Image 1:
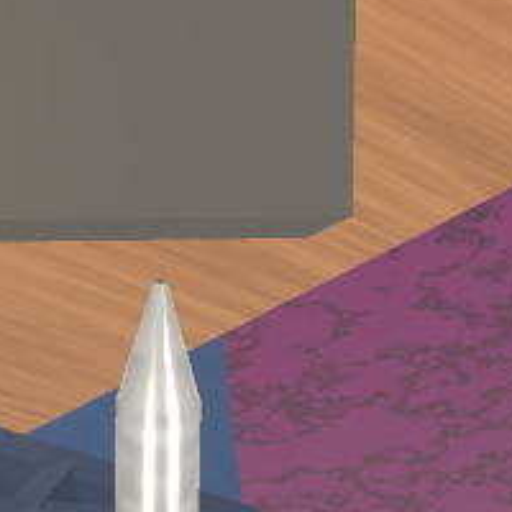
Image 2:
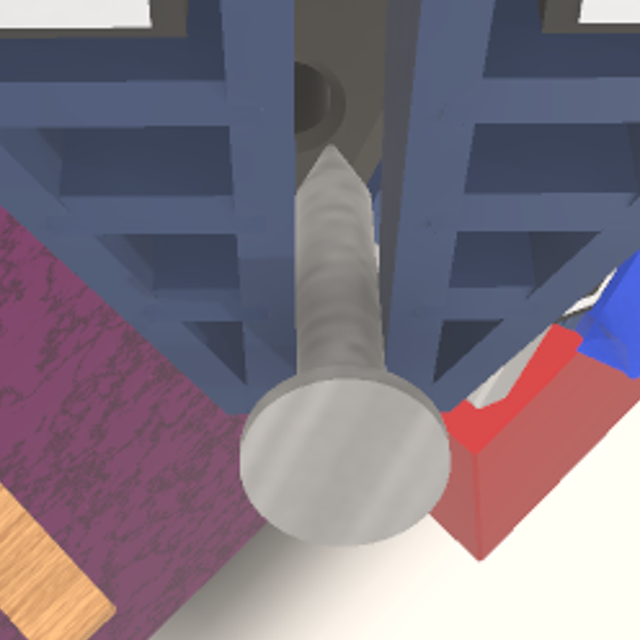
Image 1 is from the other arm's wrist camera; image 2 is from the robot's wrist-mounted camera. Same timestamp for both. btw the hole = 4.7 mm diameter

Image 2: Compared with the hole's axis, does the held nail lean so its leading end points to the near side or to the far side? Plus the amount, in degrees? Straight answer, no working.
0.9° to the far side
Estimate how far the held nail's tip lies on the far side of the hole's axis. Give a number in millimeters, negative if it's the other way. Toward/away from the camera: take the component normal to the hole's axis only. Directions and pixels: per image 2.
1.2
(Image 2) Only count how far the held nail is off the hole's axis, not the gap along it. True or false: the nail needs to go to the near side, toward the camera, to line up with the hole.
True
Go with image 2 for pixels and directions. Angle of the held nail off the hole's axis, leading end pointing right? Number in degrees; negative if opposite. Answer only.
-0.4
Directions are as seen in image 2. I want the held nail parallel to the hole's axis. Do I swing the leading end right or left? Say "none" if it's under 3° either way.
none
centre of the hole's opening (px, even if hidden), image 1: x=153, y=198
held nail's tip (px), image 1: x=160, y=280
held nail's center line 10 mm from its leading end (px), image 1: x=157, y=478
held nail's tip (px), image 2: x=330, y=149
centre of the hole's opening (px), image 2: x=289, y=104
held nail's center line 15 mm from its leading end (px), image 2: x=337, y=296
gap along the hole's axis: 3.1 mm
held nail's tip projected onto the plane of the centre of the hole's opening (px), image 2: x=329, y=123
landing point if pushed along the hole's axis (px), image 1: x=160, y=219
